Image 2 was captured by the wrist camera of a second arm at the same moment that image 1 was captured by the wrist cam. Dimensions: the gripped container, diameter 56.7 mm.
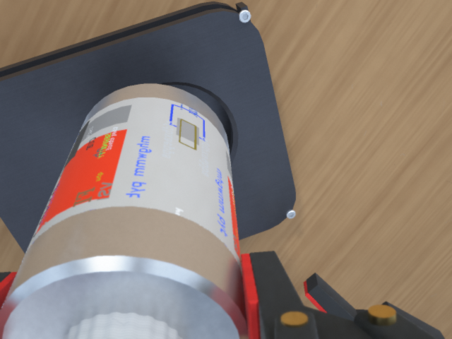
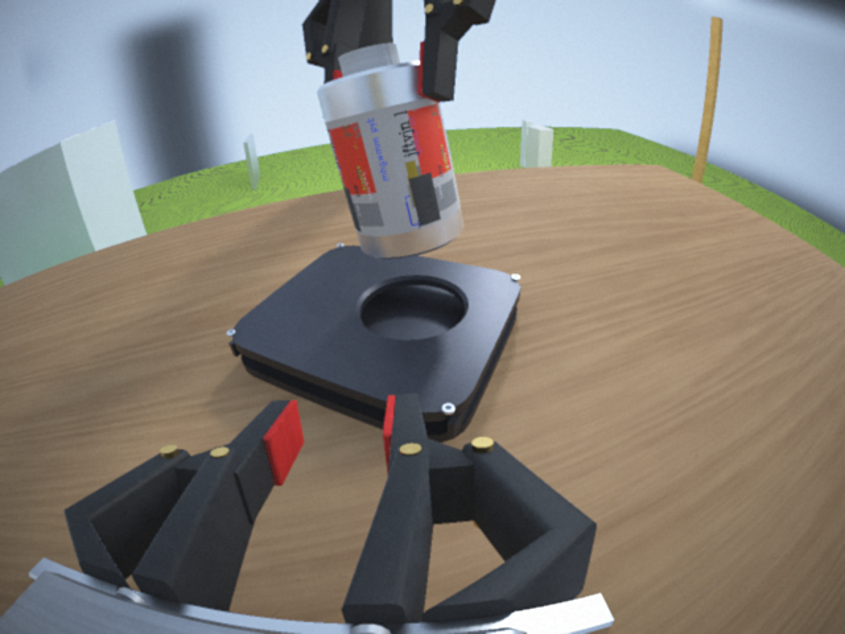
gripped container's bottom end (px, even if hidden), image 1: [155, 149]
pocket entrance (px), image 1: [173, 145]
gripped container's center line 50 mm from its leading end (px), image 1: [142, 236]
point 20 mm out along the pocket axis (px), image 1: [179, 166]
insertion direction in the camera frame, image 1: [-0.23, -0.48, 0.85]
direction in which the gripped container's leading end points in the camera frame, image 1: [-0.05, -0.54, 0.84]
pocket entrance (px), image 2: [411, 303]
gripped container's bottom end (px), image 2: [412, 237]
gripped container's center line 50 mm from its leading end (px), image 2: [391, 148]
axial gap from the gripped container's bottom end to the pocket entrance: 31 mm
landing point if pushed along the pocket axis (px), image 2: [415, 285]
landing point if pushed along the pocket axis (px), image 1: [148, 117]

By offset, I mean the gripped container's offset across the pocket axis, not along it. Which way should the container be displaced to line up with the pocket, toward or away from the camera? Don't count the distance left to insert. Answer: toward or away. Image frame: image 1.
away

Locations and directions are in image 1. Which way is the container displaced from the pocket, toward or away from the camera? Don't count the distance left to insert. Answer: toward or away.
toward

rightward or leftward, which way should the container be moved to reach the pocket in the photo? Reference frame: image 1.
rightward

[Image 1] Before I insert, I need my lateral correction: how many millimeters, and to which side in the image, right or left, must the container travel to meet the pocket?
8 mm, right

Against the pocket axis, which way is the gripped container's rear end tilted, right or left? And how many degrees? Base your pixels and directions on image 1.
left, 10°

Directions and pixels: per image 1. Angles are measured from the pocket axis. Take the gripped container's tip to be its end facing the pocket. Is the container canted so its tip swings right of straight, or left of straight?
Right

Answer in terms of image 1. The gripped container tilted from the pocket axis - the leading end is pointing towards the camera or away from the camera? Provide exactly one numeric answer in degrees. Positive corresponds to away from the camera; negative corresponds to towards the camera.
-2

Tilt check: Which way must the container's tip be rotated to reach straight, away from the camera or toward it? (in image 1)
The tip must be rotated 2° away from the camera.
